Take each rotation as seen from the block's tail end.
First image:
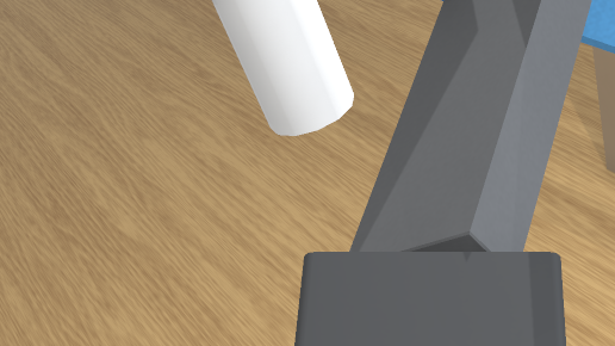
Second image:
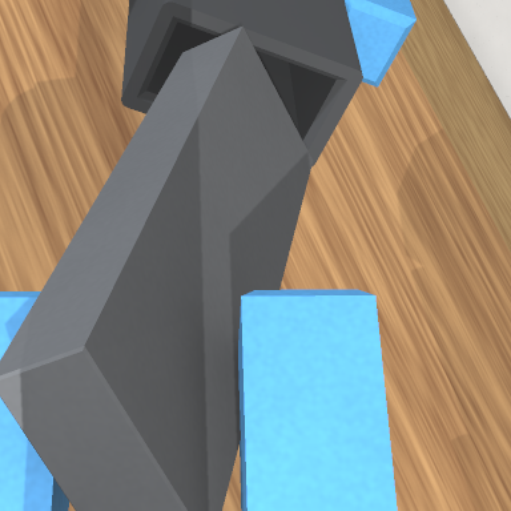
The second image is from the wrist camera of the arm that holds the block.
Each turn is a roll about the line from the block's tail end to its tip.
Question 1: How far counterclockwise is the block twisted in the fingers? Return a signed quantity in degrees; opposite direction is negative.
28
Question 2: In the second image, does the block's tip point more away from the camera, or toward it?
away
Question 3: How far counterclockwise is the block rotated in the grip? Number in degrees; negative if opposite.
28
